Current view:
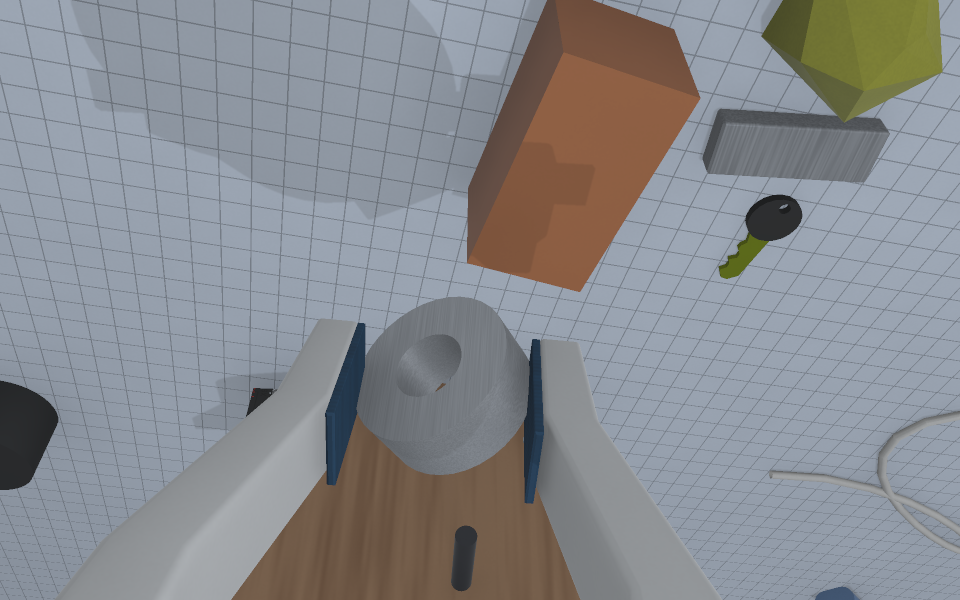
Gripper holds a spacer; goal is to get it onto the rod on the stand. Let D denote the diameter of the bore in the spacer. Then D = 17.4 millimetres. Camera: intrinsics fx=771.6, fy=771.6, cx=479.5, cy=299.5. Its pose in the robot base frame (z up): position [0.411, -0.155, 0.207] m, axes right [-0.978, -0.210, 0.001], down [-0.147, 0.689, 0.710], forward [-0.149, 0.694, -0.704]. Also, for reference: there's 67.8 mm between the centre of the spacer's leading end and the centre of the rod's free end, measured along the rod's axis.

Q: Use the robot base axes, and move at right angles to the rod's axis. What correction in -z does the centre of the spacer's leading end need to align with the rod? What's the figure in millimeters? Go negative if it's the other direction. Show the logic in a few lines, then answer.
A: Move right ≈ 5.2 mm, along [-0.99, -0.15, 0.06]
Move away from the camera ≈ 0.1 mm, along [-0.06, -0.01, -1.00]
z: 5.2 × 0.06 + 0.1 × -1.0 = 0.2 mm
So: -0.2
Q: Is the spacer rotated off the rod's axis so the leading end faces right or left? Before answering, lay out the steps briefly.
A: Leading end at [459, 401]
10 mm back along its center line: [440, 379]
If it were straight, that would be at [461, 375]
The difference has a component of 20.2 px left
At about 4.19 px/mm, that's 20.2 / 4.19 = 4.8 mm
Its back end leans asin(4.8 / 10) = 29° that way, so its leading end points right
So: Right
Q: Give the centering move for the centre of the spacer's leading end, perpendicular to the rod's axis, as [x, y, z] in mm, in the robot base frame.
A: [-5.1, -0.8, 0.3]
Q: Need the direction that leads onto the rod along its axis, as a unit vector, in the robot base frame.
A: [-0.15, 0.99, 0.00]
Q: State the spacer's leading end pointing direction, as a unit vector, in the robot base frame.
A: [-0.61, 0.79, -0.04]
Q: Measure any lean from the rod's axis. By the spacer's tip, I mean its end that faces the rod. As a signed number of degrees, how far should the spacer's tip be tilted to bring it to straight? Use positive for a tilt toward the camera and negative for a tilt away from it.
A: +5°
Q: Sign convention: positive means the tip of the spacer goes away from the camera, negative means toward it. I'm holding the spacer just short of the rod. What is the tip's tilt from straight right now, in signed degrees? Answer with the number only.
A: 5
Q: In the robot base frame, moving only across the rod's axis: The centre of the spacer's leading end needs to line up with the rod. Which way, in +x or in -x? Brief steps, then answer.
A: Move right ≈ 5.2 mm, along [-0.99, -0.15, 0.06]
Move away from the camera ≈ 0.1 mm, along [-0.06, -0.01, -1.00]
x: 5.2 × -0.99 + 0.1 × -0.06 = -5.2 mm
So: -x
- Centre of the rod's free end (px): [466, 535]
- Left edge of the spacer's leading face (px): [390, 415]
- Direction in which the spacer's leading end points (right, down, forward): [0.43, 0.61, 0.67]
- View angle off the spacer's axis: 43°
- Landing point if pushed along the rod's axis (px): [449, 534]
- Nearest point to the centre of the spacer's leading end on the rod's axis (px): [480, 402]
